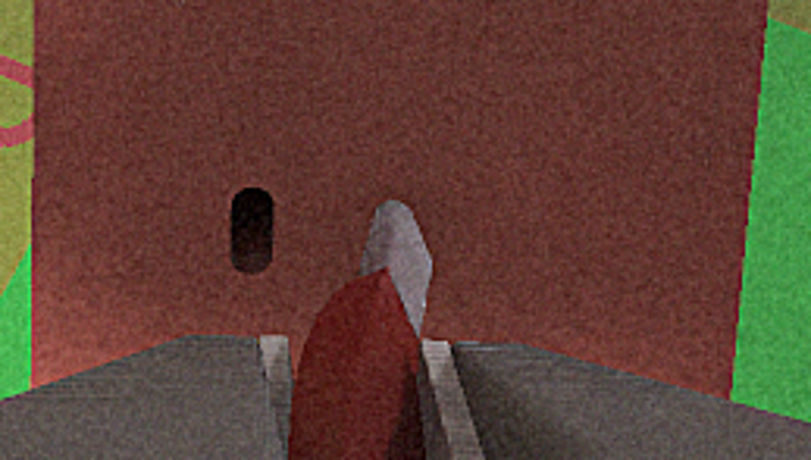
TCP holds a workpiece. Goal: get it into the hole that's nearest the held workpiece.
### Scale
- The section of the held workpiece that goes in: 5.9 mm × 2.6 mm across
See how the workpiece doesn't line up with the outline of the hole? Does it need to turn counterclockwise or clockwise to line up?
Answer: clockwise

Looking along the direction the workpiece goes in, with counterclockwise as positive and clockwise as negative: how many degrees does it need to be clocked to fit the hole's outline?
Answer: -25.1°

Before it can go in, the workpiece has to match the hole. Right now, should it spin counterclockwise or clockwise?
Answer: clockwise

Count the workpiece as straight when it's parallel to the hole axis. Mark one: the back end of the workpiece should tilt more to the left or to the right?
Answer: right

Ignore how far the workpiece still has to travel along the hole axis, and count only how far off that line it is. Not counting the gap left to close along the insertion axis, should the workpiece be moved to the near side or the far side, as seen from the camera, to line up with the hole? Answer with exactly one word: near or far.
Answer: near

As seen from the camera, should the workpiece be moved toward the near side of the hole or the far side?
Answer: near

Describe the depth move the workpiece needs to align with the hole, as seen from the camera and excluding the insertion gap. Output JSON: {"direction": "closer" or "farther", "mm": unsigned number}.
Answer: {"direction": "closer", "mm": 2.1}

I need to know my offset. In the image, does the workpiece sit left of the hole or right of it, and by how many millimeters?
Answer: Right of it, 9.6 mm

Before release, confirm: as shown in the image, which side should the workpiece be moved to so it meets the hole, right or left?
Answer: Left

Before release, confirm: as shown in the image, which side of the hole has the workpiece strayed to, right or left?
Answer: Right

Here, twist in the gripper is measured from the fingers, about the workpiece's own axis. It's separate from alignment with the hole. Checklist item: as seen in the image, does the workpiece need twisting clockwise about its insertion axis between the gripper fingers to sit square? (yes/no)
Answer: Yes
